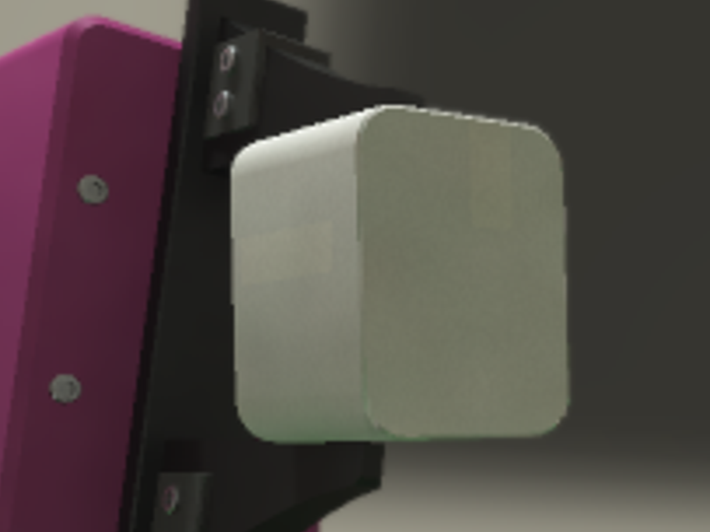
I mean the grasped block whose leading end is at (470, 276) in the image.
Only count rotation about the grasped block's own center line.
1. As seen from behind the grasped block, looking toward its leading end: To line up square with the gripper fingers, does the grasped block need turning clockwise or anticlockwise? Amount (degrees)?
9 degrees anticlockwise

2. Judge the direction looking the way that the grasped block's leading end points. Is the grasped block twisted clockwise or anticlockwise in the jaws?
clockwise

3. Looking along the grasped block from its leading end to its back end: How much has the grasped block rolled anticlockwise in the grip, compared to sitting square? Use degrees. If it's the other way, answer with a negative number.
9
